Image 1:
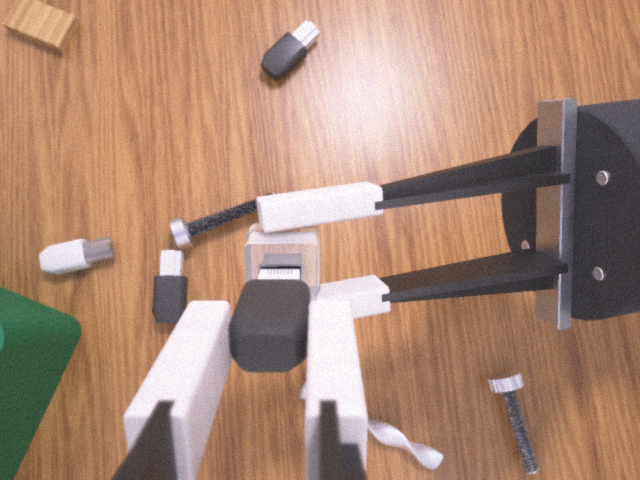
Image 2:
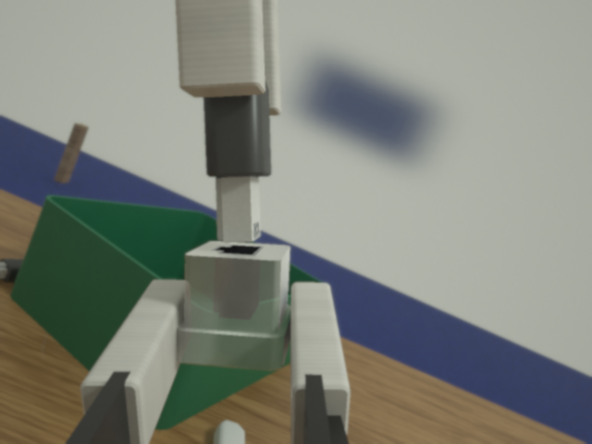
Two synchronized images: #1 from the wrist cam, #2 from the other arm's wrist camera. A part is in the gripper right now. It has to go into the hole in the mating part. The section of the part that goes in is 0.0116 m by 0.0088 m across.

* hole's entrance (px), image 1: (281, 277)
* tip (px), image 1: (280, 279)
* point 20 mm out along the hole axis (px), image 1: (276, 300)
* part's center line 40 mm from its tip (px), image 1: (267, 348)
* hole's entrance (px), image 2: (241, 249)
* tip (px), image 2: (243, 239)
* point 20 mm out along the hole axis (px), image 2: (244, 165)
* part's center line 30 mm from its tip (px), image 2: (238, 112)
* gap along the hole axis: 2.5 mm
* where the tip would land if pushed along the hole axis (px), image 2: (242, 249)
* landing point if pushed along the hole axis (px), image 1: (281, 276)
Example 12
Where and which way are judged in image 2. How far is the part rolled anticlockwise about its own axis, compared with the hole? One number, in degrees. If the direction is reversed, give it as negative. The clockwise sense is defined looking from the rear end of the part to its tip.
0
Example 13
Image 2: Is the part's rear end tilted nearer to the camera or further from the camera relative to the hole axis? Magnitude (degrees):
further, 2°
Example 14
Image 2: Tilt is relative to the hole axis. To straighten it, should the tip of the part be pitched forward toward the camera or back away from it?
The tip should be pitched back away from the camera.
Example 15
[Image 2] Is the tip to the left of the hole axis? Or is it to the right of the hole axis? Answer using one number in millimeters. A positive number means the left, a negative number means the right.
-0.2
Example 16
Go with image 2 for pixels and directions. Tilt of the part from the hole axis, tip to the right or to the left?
right
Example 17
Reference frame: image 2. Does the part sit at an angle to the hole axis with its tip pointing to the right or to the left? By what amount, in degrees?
right, 4°
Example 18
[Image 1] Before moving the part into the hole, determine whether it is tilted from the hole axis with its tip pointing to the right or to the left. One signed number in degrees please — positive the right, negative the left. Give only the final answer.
0
